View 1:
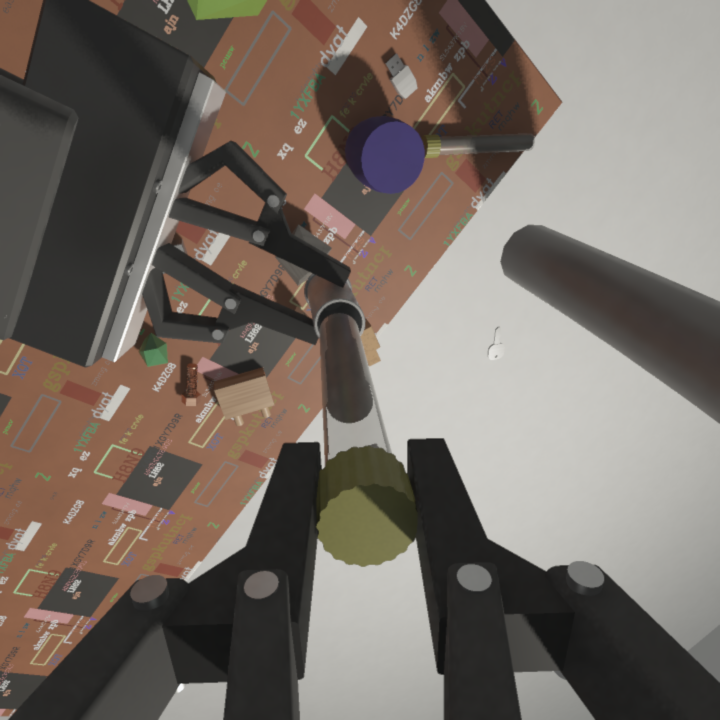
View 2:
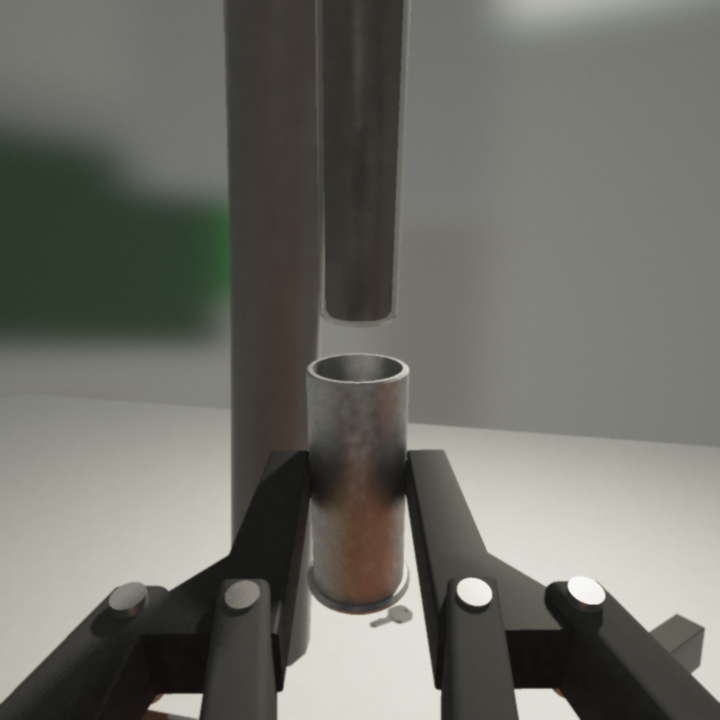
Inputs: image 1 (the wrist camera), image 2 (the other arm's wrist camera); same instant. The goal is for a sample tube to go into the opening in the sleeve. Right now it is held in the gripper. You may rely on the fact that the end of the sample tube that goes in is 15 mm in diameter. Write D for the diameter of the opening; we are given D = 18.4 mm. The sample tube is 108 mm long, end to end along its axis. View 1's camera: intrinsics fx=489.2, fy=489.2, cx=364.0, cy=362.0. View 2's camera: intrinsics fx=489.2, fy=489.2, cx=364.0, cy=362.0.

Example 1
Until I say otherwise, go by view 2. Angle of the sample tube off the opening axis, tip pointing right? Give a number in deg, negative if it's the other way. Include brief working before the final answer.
Tip at (358, 317)
30 mm back along its center line: (360, 148)
If it were straight, that would be at (357, 149)
The difference has a component of 3.2 px right
At about 5.76 px/mm, that's 3.2 / 5.76 = 0.6 mm
Its tail end leans asin(0.6 / 30) = 1° that way, so its tip points left
=> -1
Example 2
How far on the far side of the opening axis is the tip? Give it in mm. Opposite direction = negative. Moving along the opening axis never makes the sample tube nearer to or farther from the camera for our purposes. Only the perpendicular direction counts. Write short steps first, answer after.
View 2: tip at (358, 317), opening at (357, 366)
View 1: tip at (338, 331), opening at (339, 323)
Let g be the gap along the axis, d the offset away from view 2's camera, and s the offset to the right in view 2
s ≈ 0.2 mm
In view 2 it looks 9.5 mm out along the axis: 0.95 g + 0.3 d = 9.5
In view 1 it looks -1.4 mm across the axis (right is positive): 0.71 d - 0.7 s = -1.4
Solving: g = 10.6 mm, d = -1.8 mm
=> -1.8
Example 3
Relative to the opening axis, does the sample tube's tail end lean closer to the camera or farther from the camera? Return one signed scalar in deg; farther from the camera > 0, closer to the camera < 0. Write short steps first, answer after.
Tip at (358, 317)
30 mm back along its center line: (360, 148)
If it were straight, that would be at (357, 149)
The difference has a component of 1.4 px closer to the camera
At about 0.74 px/mm, that's 1.4 / 0.74 = 1.9 mm
Its tail end leans asin(1.9 / 30) = 4° that way, so its tip points farther from the camera
=> -4
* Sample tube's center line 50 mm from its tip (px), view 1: (347, 387)
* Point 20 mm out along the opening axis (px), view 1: (346, 341)
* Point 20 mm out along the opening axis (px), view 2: (357, 267)
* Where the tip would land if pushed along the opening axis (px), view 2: (358, 369)
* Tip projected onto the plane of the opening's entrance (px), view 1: (335, 322)
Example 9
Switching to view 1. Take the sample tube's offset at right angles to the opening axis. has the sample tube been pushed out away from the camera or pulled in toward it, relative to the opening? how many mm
pulled in toward the camera, 1.1 mm
